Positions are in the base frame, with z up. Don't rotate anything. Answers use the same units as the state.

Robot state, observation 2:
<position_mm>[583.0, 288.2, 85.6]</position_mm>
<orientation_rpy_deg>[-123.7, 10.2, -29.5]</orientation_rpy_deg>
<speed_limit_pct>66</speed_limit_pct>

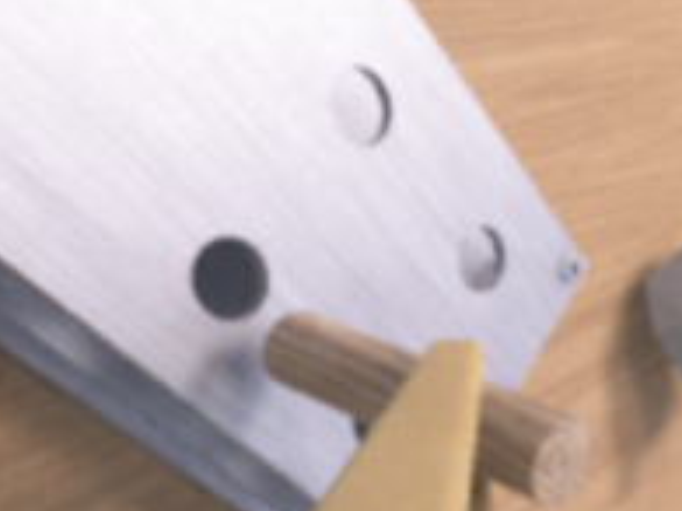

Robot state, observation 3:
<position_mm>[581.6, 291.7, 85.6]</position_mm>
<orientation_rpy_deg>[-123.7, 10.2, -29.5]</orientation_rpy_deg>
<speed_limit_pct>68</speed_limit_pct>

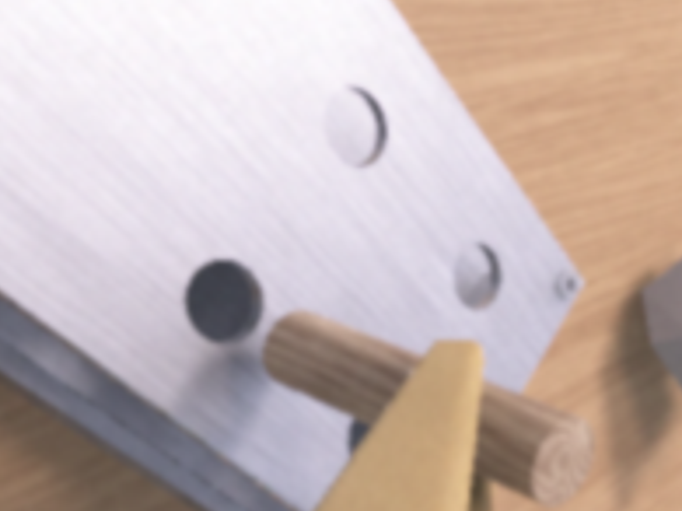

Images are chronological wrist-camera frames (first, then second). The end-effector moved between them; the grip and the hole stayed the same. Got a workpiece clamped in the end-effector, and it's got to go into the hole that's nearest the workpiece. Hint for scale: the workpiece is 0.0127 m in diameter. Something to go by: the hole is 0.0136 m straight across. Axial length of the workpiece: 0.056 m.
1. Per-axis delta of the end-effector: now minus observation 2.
[-1.4, 3.5, 0.0]
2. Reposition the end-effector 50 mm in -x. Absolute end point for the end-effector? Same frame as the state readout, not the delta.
[531.6, 291.7, 85.6]
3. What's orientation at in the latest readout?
[-123.7, 10.2, -29.5]
